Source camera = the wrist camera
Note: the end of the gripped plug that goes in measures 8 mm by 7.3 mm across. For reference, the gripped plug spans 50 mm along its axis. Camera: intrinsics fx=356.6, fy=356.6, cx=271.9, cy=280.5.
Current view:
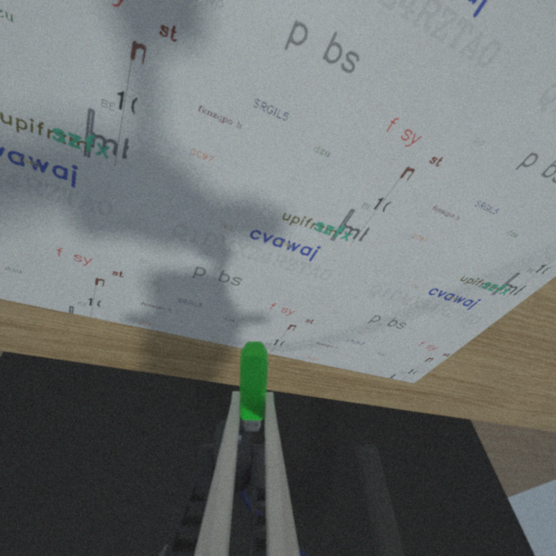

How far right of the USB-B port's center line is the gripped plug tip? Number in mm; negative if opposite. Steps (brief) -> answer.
Tip at [251, 424], USB-B port at [234, 436]
Gap along the axis ≈ 0.8 mm
Pushed straight in, it lands at [251, 425]
Its miss has a component of 17.8 px right
Scale that way ≈ 2.2 px/mm
Offset = 17.8 / 2.2 = 8.1 mm
So: 8.1

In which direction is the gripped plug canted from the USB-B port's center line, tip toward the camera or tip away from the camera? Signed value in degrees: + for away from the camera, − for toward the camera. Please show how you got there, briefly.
If it were straight, the gripped plug would be seen about 32° from end-on
It's seen about 32° from end-on
Its tail end leans 32 - 32 = 0°
So: 0

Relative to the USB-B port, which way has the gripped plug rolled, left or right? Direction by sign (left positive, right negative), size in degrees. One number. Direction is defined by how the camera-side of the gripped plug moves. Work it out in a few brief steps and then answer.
Across its tip, its midline runs from [243, 424] to [260, 424]
Matched to the USB-B port, that would run from [243, 424] to [260, 424]
So it's rolled about 0°
So: 0

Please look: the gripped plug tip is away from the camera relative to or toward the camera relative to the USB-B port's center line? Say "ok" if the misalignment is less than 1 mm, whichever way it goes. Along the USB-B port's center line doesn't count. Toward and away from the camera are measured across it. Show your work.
Tip at [251, 424], USB-B port at [234, 436]
Gap along the axis ≈ 0.8 mm
Pushed straight in, it lands at [251, 425]
Its miss has a component of 10.8 px away from the camera
Scale that way ≈ 2.03 px/mm
Offset = 10.8 / 2.03 = 5.3 mm
So: Away

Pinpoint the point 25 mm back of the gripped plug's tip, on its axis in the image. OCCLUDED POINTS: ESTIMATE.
[253, 390]

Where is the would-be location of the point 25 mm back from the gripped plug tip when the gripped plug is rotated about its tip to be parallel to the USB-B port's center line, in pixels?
[253, 390]

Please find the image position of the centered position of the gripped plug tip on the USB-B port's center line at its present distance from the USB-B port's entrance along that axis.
[234, 435]
